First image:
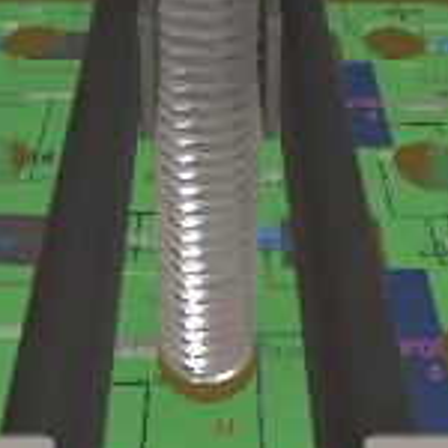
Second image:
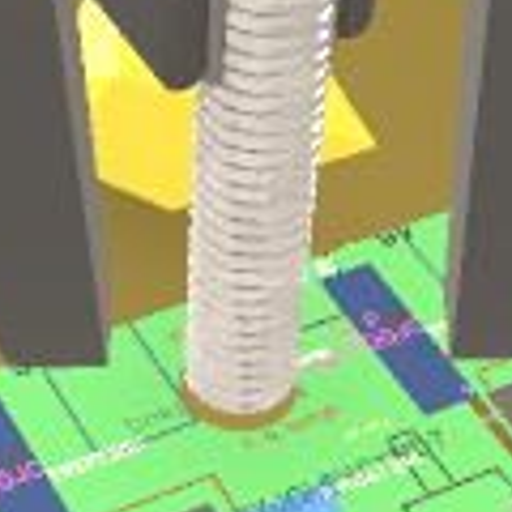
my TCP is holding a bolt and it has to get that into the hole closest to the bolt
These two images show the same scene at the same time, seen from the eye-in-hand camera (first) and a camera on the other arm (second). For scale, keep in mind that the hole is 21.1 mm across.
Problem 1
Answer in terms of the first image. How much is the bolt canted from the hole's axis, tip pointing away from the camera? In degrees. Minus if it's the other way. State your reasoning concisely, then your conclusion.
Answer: If it were straight, the bolt would be seen about 37° from end-on
It's seen about 37° from end-on
Its upper end leans 37 - 37 = 0°
Answer: 0

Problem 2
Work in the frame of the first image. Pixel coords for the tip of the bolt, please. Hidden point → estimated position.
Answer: [207, 340]

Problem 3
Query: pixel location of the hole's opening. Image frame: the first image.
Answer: [207, 352]

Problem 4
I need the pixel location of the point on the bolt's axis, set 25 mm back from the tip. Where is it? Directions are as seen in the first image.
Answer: [207, 249]

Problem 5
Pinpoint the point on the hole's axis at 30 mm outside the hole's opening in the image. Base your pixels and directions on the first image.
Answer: [206, 242]

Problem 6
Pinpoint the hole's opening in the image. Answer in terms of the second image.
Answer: [238, 385]

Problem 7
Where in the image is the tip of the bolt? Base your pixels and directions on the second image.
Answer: [239, 374]

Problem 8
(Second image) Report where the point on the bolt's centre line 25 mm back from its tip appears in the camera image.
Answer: [247, 272]

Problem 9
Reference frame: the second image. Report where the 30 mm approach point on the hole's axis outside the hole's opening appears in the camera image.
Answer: [248, 263]

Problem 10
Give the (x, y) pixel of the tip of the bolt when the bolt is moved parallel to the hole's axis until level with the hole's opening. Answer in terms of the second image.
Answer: [238, 386]

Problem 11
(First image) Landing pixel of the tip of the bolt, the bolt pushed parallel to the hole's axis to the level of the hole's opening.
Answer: [207, 351]
